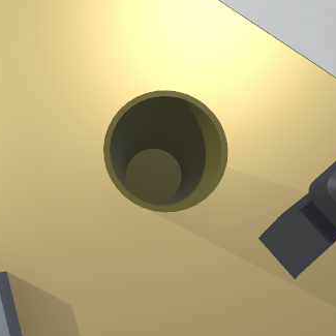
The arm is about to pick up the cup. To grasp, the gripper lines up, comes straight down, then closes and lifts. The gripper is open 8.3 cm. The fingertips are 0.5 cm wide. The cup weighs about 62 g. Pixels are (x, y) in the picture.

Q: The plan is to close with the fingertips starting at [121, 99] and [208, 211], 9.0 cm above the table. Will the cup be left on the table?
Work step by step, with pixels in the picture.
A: Way in: clear.
The fingers overlap it by 1.0 cm from their tips.
Width at the pads: 6.9 cm
Once gripped, the pads press on it head-on.
Weight: about 62 g
Center of mass: [158, 165], 0.1 cm horizontally from the middle of where it's gripped
The pads can hold that.
Answer: No.
